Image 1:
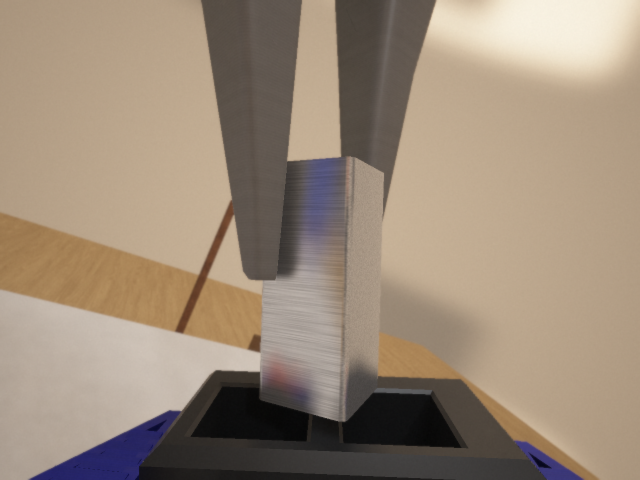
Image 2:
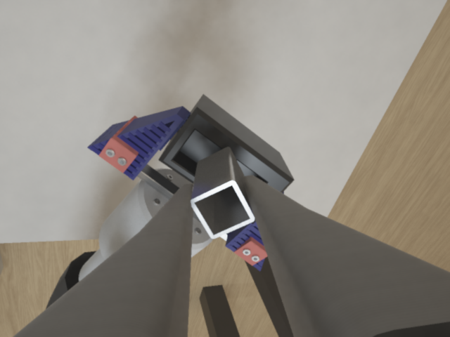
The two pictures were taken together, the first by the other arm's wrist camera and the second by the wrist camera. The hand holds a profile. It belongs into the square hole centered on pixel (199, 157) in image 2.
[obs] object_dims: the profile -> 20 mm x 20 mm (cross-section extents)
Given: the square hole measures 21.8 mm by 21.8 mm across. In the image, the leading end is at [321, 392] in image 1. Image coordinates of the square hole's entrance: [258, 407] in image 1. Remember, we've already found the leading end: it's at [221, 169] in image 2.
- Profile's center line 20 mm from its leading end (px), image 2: [221, 183]
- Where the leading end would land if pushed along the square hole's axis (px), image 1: [320, 404]
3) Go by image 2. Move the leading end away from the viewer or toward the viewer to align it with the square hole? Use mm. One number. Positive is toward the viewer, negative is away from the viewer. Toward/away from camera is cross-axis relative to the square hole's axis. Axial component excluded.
+4.5
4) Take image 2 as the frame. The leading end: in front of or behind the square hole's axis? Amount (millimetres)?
Behind, 4.5 mm
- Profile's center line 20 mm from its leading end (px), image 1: [323, 300]
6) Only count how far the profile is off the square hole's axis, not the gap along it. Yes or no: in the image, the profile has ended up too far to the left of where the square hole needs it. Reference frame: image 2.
No
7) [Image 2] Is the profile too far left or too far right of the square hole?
right
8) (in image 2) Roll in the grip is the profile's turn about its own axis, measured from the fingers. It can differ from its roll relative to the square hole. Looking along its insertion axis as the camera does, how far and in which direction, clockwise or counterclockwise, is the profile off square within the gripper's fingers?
It's 20° counterclockwise off square in the fingers.
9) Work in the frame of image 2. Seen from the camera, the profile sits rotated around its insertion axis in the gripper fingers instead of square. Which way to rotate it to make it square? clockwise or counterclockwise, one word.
clockwise
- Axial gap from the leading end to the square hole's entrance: 2.9 mm
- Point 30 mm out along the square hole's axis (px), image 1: [261, 268]
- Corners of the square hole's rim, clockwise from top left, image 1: [222, 383], [311, 386], [306, 439], [189, 434]
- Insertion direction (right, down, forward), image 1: [-0.03, 1.00, 0.05]
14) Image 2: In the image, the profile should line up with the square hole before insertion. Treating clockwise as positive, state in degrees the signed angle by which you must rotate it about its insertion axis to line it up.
-26°
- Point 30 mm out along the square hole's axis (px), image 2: [194, 178]
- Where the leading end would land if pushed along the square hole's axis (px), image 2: [221, 167]
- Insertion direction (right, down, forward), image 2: [0.01, -0.37, 0.93]
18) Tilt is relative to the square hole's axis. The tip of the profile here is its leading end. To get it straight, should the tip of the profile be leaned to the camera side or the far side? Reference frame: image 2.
Lean it 2° to the camera side.
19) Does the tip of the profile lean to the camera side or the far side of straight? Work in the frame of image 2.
It leans to the far side, by 2°.
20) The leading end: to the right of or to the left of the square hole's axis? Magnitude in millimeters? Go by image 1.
Right, 13.4 mm
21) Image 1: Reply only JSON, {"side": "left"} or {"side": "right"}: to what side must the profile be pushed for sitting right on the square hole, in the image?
{"side": "left"}
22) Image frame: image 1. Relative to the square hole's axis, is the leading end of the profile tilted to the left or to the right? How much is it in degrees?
0°
